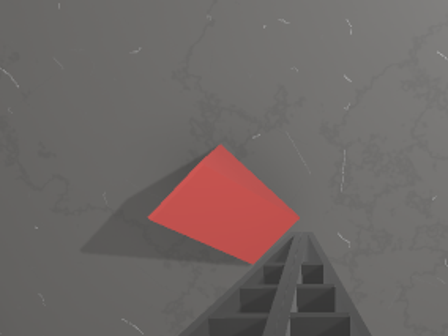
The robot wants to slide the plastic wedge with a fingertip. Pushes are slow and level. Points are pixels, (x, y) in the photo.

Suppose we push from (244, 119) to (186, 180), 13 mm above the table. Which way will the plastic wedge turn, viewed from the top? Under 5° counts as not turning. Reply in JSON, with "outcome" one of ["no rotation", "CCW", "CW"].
{"outcome": "CCW"}
